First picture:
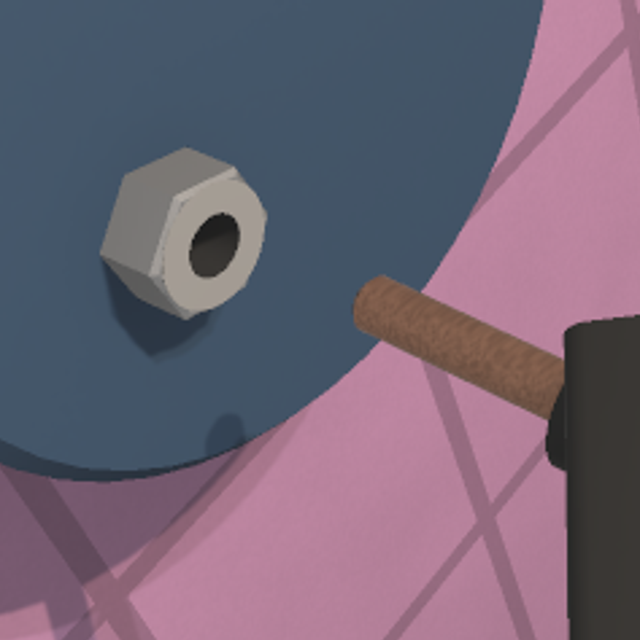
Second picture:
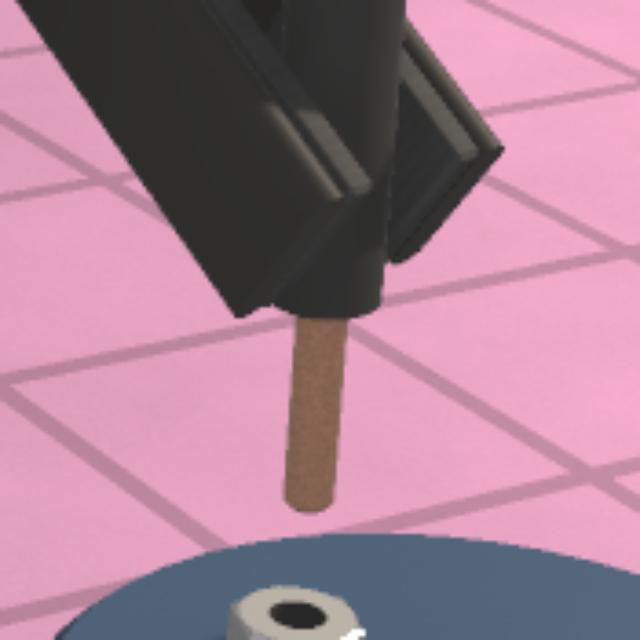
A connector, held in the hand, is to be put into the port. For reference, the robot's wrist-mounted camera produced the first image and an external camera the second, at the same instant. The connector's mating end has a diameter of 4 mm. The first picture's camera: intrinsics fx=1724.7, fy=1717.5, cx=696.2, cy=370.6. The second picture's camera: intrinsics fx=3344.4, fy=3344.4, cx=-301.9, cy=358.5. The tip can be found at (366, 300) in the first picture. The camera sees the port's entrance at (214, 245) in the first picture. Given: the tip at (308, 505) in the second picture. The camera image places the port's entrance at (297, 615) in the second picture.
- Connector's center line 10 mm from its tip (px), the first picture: (485, 356)
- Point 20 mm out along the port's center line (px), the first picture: (446, 346)
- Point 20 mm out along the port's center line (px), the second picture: (323, 392)
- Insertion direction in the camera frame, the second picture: [-0.03, 0.91, 0.42]
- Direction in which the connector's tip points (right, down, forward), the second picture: [0.01, 0.91, 0.42]
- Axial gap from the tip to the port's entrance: 11.3 mm
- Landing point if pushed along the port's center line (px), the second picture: (293, 630)
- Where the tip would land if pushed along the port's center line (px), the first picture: (240, 246)
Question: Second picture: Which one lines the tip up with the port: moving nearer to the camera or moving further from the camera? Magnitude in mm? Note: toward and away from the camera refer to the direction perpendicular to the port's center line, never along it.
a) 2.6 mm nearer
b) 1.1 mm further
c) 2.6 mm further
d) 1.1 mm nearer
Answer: c
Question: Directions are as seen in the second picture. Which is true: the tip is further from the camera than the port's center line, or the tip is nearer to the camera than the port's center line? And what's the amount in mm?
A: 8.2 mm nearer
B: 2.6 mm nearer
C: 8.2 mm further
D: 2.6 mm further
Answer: B
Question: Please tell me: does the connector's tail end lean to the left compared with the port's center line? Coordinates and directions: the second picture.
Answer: Yes
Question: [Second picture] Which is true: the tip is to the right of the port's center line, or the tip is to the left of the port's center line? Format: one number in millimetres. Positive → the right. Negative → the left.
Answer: -0.2
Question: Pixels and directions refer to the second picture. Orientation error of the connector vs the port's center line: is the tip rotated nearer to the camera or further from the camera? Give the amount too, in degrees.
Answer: Further, 1 deg
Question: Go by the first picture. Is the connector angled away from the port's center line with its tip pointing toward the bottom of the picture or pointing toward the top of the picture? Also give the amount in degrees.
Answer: Up, 2 deg
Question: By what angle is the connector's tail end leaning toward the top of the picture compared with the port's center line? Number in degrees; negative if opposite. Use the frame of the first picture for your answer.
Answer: -2
